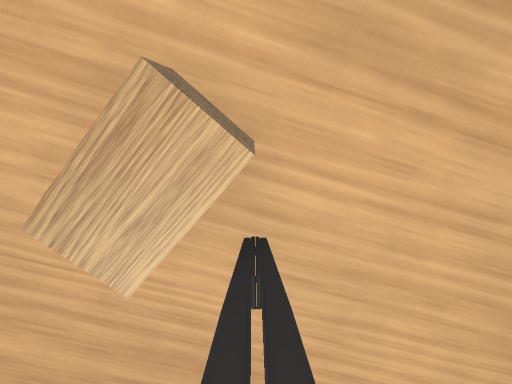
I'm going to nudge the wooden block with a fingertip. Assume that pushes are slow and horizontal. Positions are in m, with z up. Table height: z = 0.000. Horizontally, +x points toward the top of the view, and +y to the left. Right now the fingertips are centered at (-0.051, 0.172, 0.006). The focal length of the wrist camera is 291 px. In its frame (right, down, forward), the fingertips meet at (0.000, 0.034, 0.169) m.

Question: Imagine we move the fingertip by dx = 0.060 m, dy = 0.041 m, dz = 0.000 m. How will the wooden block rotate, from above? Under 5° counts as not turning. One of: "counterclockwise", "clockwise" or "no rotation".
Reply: counterclockwise

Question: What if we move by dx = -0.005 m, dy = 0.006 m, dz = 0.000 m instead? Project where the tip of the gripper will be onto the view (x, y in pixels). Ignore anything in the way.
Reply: (245, 257)

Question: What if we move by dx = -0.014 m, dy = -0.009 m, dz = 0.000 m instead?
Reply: (271, 271)

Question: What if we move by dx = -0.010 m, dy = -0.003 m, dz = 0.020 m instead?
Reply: (262, 285)

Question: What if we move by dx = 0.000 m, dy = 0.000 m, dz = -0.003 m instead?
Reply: (255, 247)
